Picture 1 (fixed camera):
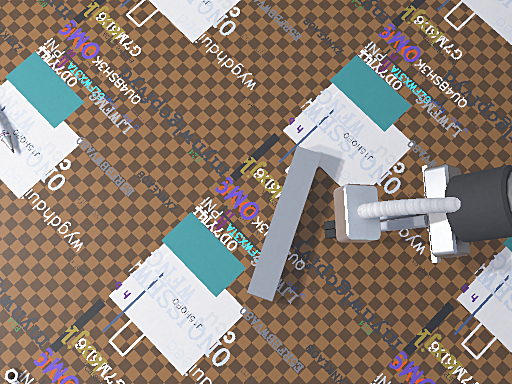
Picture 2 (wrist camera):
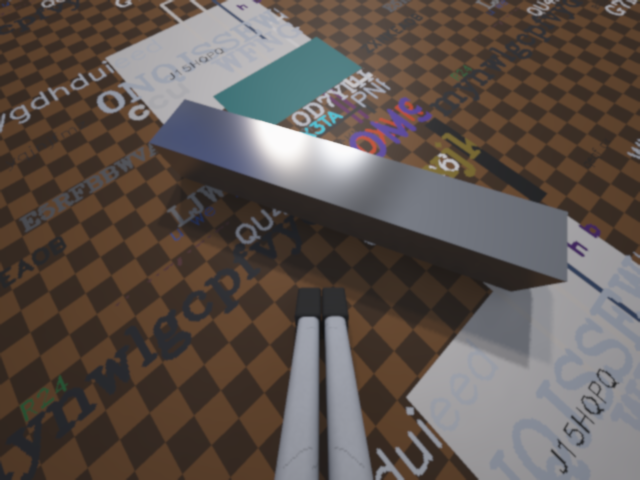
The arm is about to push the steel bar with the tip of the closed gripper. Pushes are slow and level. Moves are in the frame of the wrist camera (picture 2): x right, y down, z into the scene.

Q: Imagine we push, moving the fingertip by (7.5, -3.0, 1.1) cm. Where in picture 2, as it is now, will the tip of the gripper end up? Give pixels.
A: (488, 226)

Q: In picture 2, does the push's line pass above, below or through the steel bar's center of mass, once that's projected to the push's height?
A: Below it

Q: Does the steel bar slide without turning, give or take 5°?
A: No.

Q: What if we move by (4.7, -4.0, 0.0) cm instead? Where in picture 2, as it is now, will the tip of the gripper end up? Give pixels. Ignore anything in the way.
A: (437, 201)

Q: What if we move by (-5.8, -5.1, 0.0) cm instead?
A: (177, 174)
